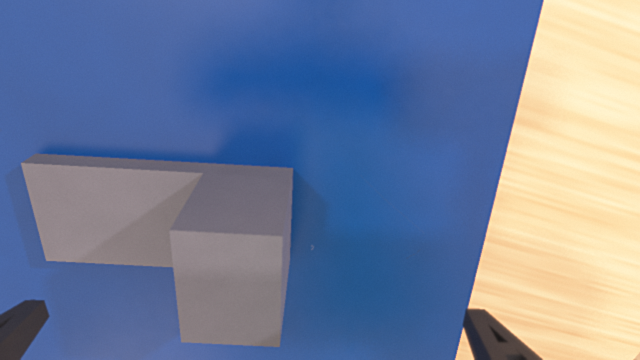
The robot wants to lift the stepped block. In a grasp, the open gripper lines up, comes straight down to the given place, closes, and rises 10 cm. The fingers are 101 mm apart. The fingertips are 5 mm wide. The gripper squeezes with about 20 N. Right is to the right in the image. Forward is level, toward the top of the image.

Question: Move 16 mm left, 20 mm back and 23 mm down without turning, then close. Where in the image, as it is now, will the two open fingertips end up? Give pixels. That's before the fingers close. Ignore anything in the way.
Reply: (55, 307) and (382, 313)

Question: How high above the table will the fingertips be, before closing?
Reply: 60 mm

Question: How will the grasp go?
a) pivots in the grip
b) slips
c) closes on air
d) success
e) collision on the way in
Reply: c
